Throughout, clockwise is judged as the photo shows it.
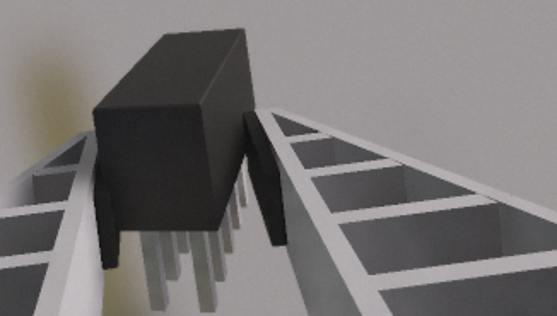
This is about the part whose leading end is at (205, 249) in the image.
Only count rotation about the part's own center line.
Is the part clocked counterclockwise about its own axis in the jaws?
no
